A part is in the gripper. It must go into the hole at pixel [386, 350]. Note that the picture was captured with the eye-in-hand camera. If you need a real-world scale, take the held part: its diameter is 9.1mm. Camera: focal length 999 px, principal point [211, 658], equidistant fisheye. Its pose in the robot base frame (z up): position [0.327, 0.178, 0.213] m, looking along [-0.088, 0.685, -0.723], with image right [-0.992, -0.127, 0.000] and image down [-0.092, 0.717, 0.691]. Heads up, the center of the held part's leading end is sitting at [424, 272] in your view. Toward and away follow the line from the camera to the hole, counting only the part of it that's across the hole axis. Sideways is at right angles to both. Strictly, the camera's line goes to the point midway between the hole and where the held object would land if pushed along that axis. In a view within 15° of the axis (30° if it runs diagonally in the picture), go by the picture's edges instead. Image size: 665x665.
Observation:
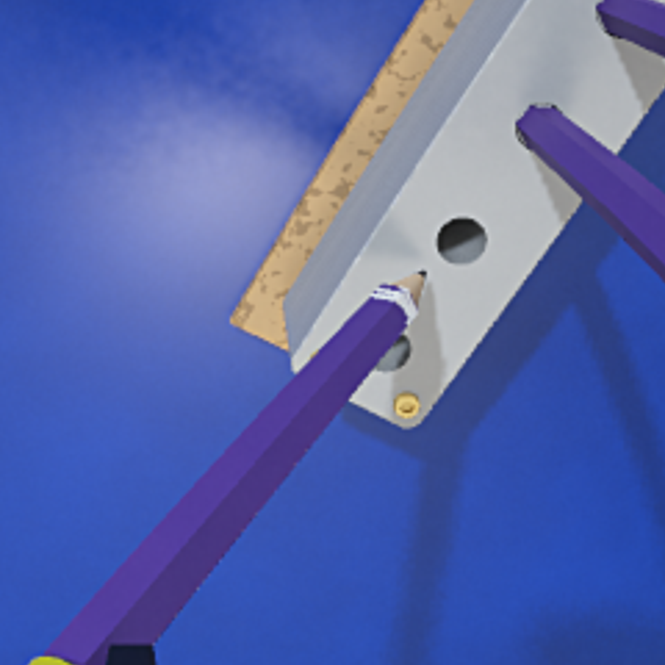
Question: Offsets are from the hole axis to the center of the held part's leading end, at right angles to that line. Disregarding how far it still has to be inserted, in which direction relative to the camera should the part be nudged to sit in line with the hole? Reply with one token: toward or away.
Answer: away

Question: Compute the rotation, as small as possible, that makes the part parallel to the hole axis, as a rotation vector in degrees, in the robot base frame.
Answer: [5, -27, 0]

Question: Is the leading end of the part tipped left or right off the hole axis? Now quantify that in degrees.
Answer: Right, 24.6 degrees

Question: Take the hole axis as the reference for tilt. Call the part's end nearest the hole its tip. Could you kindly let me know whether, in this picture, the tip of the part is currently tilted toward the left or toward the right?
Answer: The tip is tilted toward the right.

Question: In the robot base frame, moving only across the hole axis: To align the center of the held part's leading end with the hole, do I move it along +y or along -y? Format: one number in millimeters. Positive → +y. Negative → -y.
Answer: 19.5

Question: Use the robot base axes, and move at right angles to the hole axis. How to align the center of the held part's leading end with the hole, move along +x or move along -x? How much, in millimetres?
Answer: +x, 2.3 mm

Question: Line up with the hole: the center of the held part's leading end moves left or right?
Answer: Left

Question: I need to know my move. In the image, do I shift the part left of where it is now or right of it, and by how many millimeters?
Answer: Left of it, 12.5 mm

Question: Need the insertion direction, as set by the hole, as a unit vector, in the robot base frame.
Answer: [0.00, 0.00, -1.00]
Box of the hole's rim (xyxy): [362, 328, 411, 372]
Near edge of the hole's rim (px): [378, 329]
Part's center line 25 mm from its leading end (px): [381, 320]
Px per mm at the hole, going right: 5.0
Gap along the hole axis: 4.6 mm
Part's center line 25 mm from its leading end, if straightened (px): [451, 327]
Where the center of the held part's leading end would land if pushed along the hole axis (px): [419, 263]
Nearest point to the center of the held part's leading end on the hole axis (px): [390, 360]
